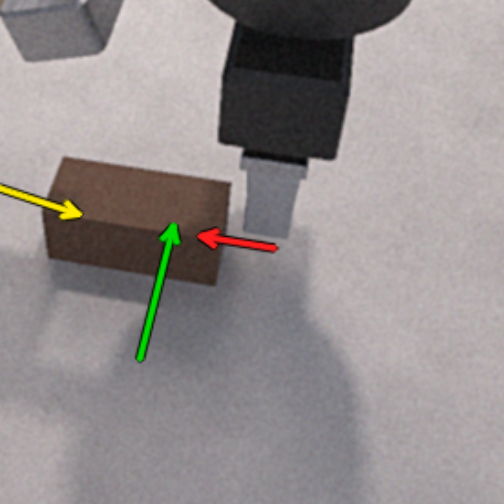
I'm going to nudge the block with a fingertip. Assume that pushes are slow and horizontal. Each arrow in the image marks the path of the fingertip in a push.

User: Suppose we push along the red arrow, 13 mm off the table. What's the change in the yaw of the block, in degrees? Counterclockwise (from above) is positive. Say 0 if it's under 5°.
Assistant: 0
